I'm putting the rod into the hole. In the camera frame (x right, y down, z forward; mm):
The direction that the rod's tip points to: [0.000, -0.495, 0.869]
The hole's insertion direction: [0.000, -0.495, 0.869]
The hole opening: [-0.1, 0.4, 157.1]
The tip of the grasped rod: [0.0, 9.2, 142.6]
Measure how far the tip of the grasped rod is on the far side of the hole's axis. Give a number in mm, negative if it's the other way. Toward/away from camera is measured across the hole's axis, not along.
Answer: 0

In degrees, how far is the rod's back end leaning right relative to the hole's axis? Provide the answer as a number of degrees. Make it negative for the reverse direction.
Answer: 0.0

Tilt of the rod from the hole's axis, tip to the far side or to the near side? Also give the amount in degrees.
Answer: 0.0°
